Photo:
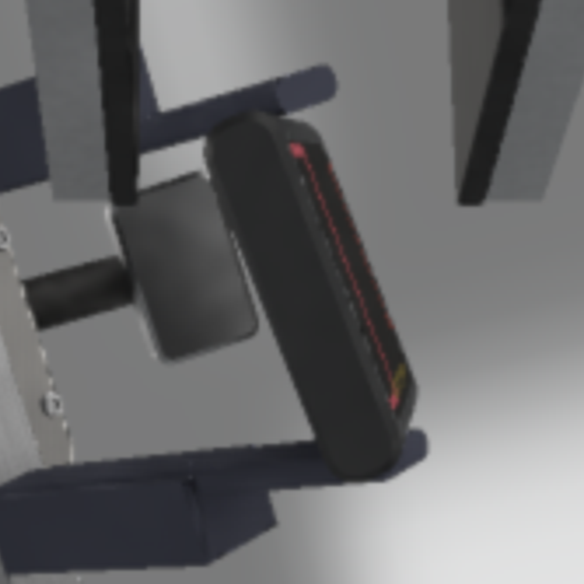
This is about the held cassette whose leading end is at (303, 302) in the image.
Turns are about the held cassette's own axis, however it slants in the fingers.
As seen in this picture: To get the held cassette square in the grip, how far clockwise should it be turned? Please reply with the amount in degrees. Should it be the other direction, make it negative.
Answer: 7
